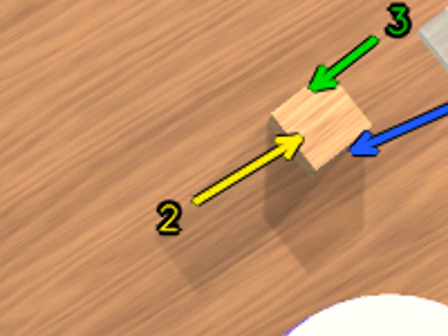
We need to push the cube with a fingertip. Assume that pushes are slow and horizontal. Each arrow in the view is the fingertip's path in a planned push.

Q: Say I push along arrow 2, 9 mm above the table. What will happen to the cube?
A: It slides along with almost no turn.
